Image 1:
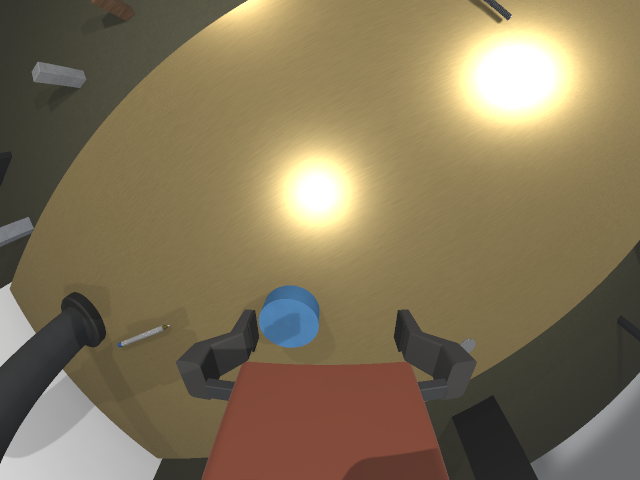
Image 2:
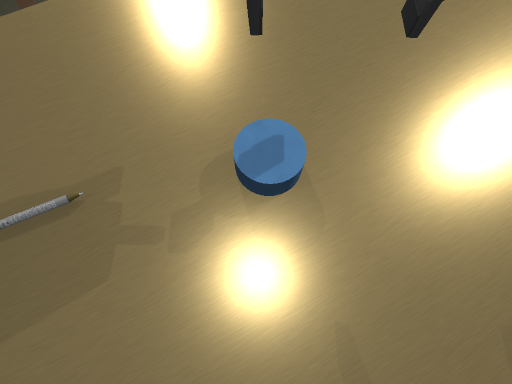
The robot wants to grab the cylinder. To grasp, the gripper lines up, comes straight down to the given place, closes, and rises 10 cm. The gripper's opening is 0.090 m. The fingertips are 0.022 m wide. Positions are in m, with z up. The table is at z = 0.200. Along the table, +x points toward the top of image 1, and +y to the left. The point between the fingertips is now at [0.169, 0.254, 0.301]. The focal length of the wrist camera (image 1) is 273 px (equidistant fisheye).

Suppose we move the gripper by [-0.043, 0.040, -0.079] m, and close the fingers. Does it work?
Yes.

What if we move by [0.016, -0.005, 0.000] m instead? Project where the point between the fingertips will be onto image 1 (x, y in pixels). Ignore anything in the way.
[334, 305]

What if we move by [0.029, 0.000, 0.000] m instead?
[327, 286]

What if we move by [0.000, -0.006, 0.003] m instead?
[336, 328]

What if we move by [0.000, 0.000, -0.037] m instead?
[326, 297]

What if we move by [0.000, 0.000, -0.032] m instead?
[326, 300]

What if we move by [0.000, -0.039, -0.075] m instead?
[370, 275]

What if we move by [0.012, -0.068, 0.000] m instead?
[430, 307]

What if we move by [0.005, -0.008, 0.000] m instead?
[338, 319]
